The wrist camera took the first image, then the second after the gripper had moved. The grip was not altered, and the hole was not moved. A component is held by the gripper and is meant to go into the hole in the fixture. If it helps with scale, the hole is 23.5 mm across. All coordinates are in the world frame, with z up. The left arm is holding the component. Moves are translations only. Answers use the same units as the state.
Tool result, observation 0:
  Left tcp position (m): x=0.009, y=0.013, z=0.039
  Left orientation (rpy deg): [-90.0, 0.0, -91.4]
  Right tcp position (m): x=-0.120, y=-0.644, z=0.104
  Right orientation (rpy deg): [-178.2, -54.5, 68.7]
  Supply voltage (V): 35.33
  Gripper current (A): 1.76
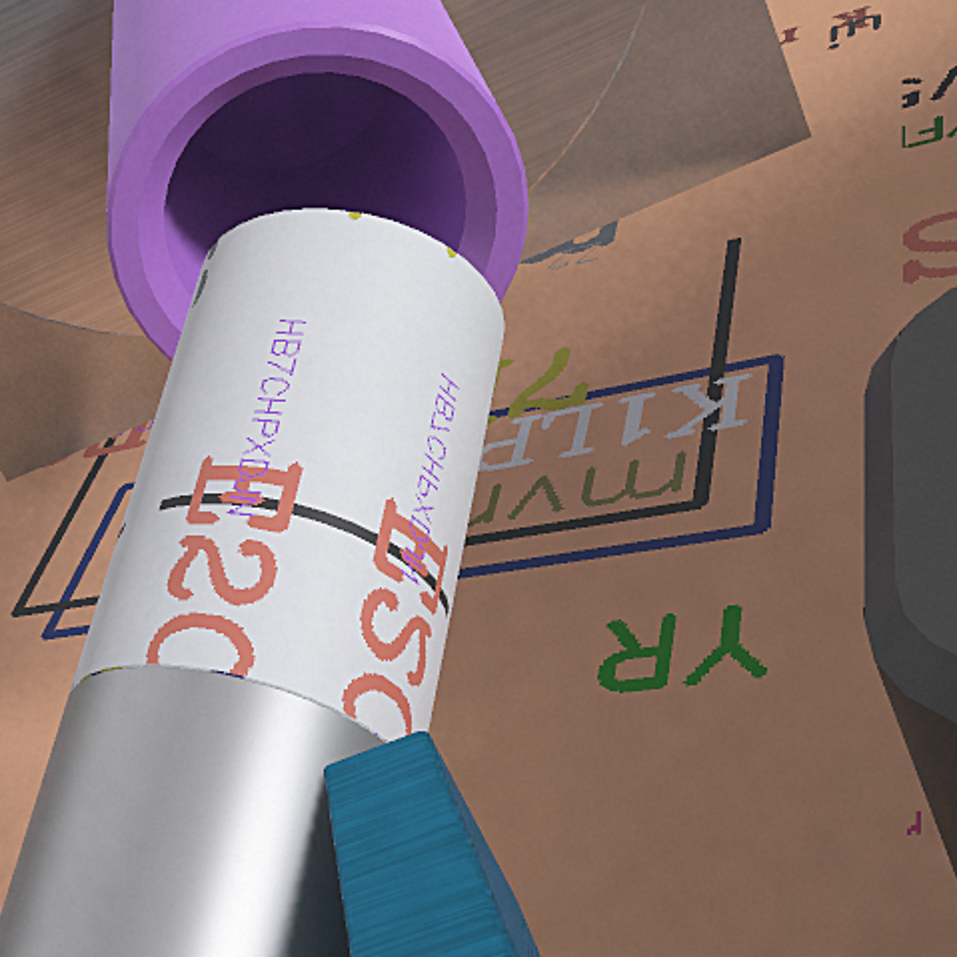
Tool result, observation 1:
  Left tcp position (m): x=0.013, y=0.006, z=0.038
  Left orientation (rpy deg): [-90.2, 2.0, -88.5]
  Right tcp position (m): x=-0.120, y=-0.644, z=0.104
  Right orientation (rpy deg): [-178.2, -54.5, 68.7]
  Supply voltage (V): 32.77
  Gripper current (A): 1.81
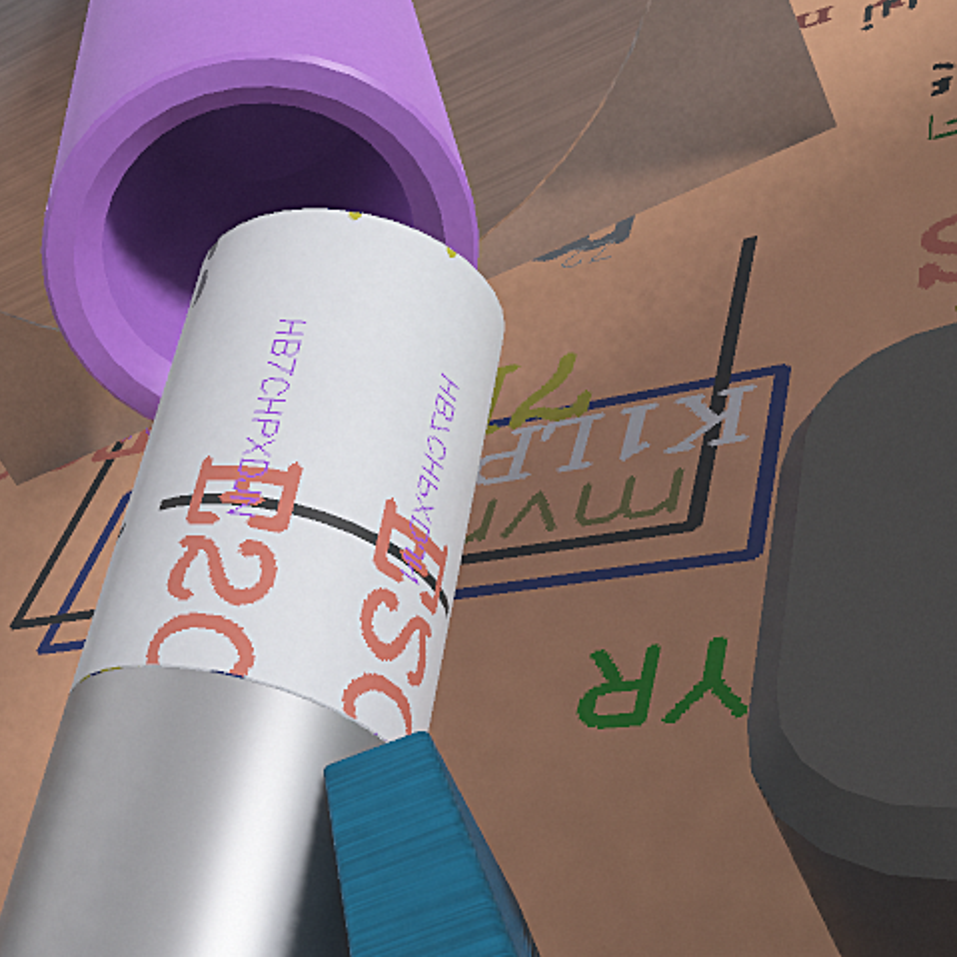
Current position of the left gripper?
x=0.013, y=0.006, z=0.038
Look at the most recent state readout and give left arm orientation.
[-90.2, 2.0, -88.5]
